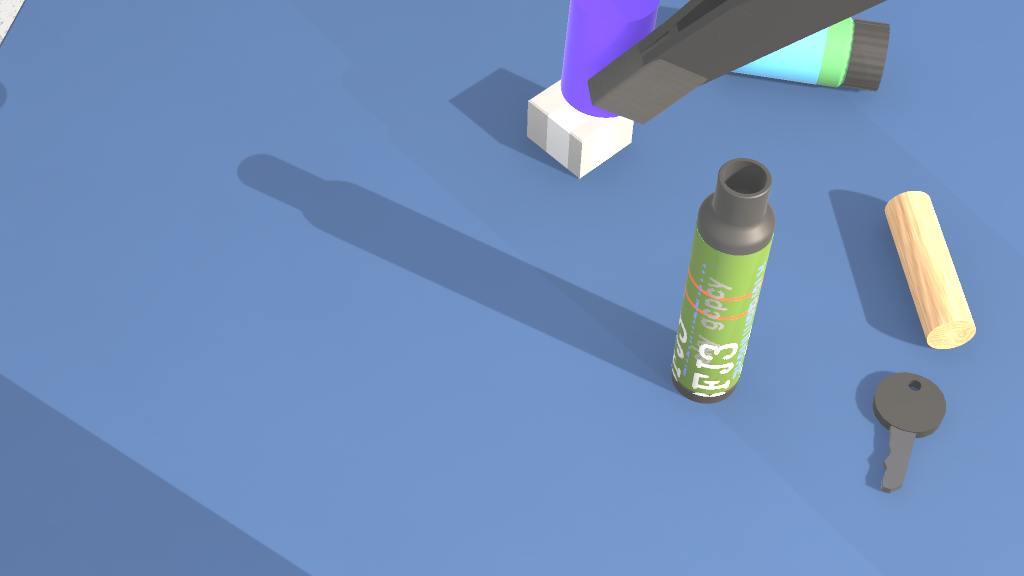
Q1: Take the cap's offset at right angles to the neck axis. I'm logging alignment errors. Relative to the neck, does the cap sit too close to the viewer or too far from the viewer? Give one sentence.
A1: It sits too close to the viewer.
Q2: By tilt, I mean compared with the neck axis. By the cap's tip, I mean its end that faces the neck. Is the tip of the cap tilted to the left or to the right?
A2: The tip is tilted to the left.
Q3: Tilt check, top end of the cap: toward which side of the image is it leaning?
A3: Right
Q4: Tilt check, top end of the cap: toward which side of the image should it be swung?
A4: Left
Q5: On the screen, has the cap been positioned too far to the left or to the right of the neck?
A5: It has been positioned too far to the left.
